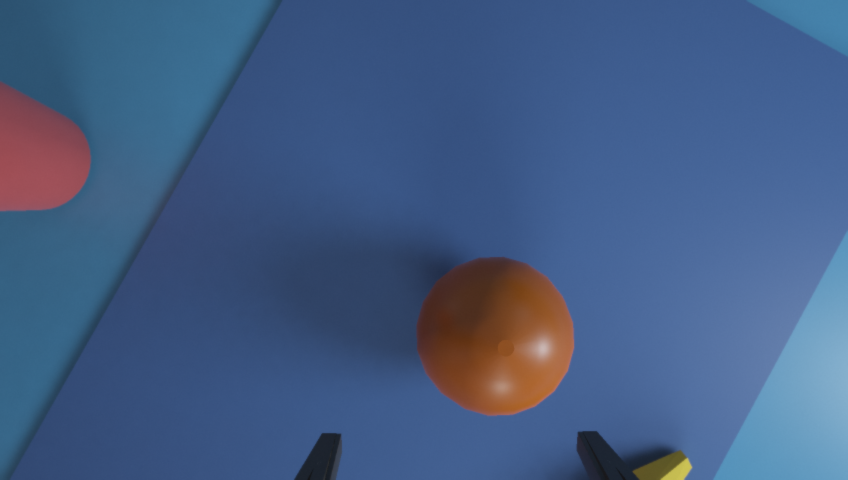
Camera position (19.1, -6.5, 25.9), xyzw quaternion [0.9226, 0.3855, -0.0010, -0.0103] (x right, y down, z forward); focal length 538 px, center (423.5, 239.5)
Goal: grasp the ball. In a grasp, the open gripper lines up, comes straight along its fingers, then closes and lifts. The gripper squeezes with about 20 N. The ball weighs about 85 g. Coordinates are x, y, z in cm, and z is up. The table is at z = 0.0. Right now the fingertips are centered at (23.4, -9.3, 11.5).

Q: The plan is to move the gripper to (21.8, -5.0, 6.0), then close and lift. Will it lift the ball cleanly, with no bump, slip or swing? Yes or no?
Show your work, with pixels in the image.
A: Open fingertips: (417, 272) and (585, 271)
Their height above the table: 6.0 cm
Way in: clear.
Between the pads: nothing. They close 0.5 cm to the side of it.
Answer: No
